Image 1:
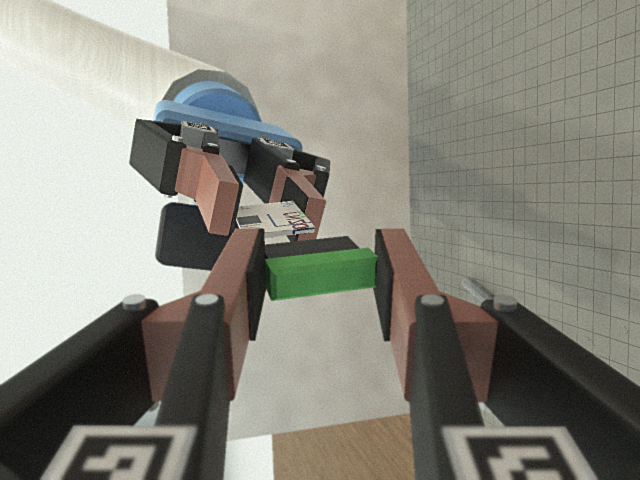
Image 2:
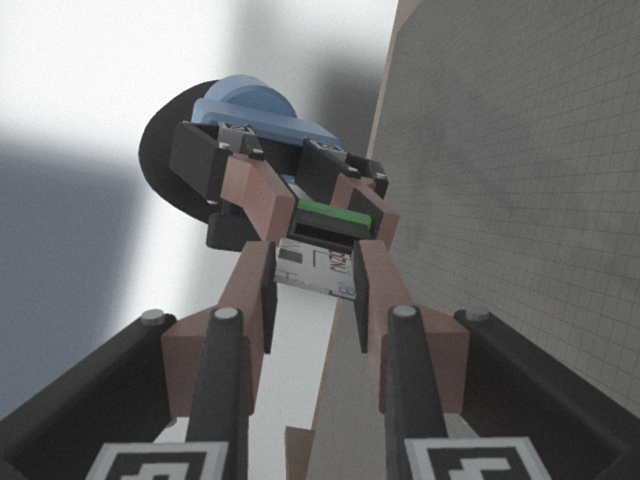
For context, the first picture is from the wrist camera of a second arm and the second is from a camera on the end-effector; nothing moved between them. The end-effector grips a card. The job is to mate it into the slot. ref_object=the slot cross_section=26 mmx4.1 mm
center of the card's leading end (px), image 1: (280, 233)
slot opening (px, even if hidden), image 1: (305, 249)
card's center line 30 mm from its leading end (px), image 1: (263, 207)
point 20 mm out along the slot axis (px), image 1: (290, 228)
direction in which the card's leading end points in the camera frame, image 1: [0.29, 0.34, -0.89]
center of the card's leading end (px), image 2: (314, 248)
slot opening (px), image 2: (330, 236)
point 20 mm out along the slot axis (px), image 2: (332, 257)
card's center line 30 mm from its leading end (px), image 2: (315, 285)
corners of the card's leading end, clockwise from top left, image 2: (281, 237), (349, 255), (347, 260), (279, 242)
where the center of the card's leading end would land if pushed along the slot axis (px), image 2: (314, 237)
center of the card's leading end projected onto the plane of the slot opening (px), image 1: (288, 246)
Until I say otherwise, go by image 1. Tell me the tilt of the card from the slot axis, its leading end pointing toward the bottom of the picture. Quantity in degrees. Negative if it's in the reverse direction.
0
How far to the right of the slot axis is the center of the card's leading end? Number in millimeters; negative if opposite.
-5.4
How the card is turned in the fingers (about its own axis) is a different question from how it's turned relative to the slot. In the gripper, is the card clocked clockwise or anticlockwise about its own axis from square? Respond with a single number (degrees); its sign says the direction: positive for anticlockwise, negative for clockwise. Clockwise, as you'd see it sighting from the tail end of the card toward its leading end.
-16
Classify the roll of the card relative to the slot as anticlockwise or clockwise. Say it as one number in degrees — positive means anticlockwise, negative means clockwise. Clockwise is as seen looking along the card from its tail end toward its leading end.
-1
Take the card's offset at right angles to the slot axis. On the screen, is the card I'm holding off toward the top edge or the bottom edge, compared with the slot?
top
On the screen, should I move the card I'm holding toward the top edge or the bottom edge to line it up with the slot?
bottom
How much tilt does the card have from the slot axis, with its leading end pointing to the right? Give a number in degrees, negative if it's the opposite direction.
0
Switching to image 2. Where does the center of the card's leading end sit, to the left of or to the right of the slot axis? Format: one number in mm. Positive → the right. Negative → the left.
-5.7
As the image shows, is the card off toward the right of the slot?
No
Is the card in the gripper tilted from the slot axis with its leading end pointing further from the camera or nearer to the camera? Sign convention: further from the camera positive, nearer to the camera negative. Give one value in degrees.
0
